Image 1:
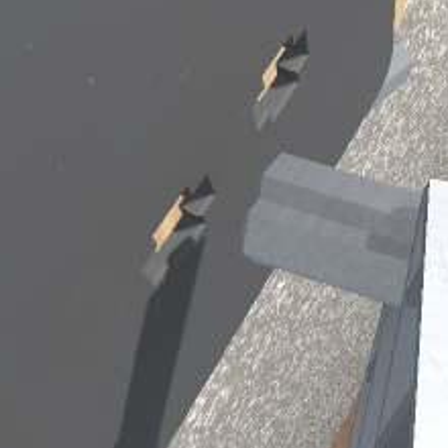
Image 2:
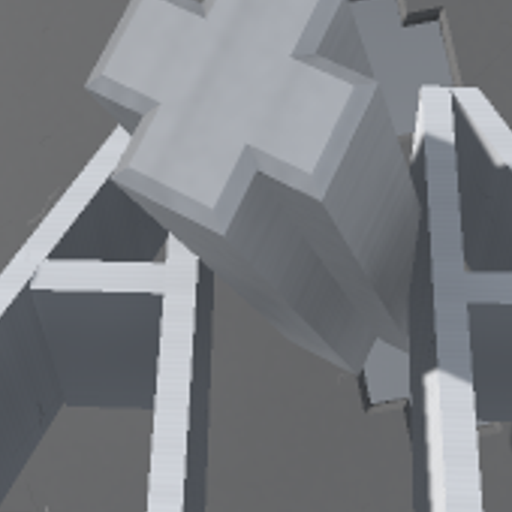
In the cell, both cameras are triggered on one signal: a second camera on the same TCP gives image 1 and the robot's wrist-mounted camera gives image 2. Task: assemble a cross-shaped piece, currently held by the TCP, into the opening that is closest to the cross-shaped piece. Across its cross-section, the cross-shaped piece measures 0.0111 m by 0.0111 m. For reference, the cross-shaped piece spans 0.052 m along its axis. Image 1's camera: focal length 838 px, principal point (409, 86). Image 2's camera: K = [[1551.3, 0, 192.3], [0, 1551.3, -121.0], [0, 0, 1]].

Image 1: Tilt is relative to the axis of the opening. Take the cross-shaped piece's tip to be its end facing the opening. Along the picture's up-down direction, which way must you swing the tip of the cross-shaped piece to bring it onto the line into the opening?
Upward

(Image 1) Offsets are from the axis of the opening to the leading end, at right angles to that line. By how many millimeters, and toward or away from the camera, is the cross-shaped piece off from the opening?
3.1 mm toward the camera.

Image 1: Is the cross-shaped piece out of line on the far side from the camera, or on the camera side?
On the camera side, 3.1 mm.

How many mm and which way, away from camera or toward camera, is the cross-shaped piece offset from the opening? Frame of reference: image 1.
3.1 mm toward the camera.

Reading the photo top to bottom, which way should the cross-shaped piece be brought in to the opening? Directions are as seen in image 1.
Toward the bottom
